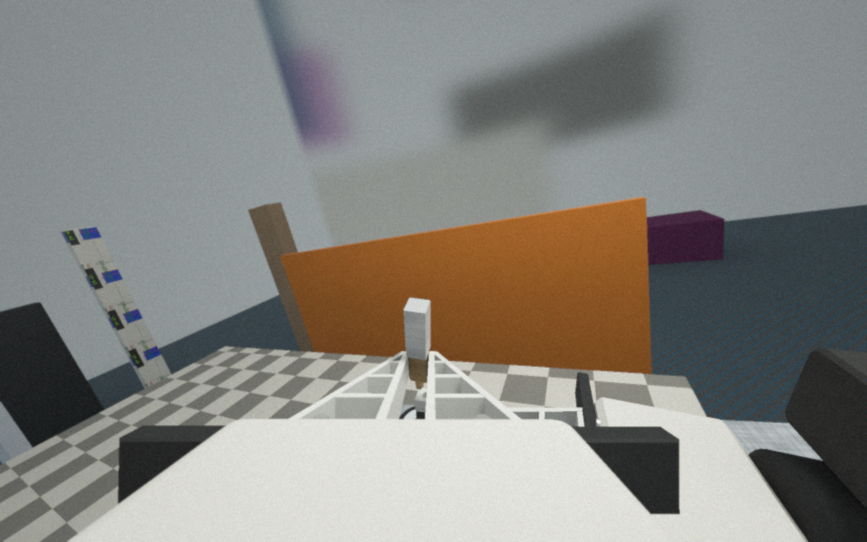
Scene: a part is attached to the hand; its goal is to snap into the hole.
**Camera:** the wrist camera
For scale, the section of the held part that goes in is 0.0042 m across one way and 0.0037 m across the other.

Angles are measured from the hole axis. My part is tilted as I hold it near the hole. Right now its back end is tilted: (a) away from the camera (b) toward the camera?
b
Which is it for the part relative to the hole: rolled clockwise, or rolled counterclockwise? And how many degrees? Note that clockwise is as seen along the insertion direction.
Can't tell exactly from this view: probably between 5° clockwise and 35° counterclockwise. I'd look again from closer, or from another side.
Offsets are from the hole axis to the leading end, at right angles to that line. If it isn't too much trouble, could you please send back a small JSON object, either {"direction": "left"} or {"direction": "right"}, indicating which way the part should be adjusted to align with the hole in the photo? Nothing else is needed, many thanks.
{"direction": "right"}
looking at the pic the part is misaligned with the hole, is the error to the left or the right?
to the left
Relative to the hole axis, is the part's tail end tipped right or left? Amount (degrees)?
Right, 3°
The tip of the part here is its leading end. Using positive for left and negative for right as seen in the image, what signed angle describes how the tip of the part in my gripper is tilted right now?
3°
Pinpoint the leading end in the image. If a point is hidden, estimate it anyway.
(419, 386)
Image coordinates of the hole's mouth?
(426, 394)
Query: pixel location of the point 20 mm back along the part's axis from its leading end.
(418, 357)
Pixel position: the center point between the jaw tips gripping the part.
(419, 363)
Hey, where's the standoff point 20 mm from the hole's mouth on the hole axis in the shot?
(422, 360)
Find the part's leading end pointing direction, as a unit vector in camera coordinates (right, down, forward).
[-0.01, 0.87, 0.49]
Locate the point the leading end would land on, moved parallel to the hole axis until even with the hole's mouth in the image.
(420, 396)
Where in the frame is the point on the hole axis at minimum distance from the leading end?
(425, 384)
